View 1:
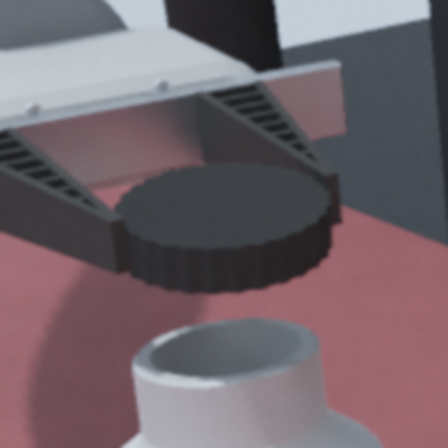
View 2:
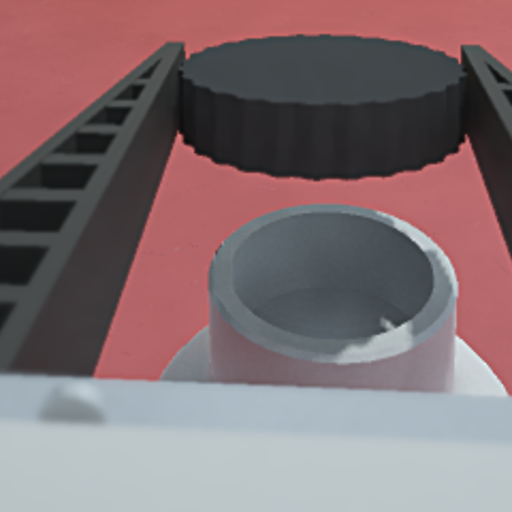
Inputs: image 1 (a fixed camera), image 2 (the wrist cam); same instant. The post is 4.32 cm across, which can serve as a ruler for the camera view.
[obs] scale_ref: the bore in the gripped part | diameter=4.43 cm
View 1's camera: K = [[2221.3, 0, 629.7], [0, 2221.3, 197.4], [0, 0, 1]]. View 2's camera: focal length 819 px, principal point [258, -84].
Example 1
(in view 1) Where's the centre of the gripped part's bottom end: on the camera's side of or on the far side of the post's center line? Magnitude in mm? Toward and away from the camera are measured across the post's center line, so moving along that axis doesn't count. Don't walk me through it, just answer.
2 mm to the camera's side

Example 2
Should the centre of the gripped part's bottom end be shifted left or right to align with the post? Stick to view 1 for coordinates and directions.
left

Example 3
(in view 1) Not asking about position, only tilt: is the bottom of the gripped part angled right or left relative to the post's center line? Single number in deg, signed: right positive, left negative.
-3

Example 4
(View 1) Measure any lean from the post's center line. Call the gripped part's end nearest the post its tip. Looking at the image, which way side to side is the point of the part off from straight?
Left

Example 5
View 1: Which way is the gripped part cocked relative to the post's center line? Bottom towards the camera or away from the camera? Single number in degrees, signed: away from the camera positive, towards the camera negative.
8
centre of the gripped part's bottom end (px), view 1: [225, 247]
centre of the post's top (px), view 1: [226, 348]
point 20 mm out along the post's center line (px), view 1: [216, 267]
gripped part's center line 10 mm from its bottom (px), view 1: [223, 208]
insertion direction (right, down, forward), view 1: [0.06, 0.95, 0.29]
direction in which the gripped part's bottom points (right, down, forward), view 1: [-0.02, 0.91, 0.40]
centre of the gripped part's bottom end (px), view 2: [321, 126]
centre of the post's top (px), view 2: [330, 268]
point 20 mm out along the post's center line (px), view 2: [330, 163]
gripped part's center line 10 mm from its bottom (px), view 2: [320, 69]
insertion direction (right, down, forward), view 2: [0.02, 0.98, 0.20]
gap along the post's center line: 25 mm
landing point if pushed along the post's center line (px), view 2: [321, 257]
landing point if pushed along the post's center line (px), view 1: [238, 350]

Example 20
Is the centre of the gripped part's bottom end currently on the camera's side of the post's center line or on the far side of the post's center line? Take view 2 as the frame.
far side

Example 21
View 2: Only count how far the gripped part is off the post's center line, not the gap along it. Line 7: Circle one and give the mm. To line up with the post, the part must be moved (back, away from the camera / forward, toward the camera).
Forward, toward the camera, 3 mm

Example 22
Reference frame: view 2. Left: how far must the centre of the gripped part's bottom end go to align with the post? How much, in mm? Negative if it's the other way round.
-2
